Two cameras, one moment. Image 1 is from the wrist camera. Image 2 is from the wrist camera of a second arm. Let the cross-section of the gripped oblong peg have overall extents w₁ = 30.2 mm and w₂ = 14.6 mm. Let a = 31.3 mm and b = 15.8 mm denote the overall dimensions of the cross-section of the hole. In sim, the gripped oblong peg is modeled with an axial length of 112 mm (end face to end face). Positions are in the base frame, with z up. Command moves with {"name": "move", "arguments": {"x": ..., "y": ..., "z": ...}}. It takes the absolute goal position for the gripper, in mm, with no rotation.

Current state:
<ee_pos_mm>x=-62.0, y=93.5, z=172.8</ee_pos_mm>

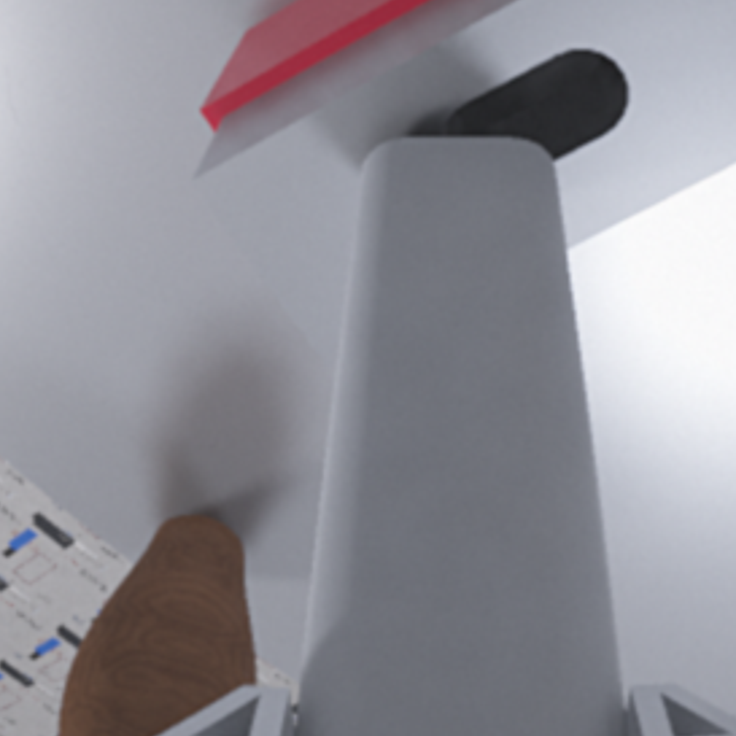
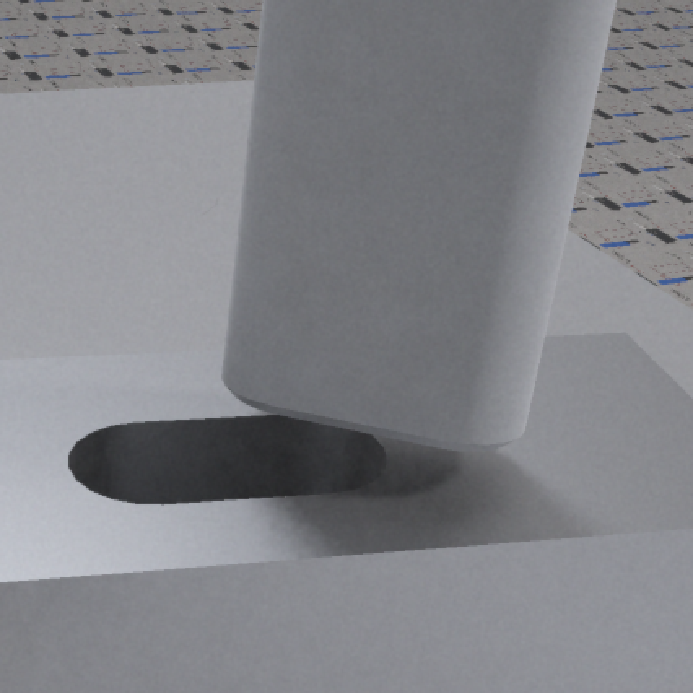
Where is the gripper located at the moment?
x=-62.0, y=93.5, z=172.8
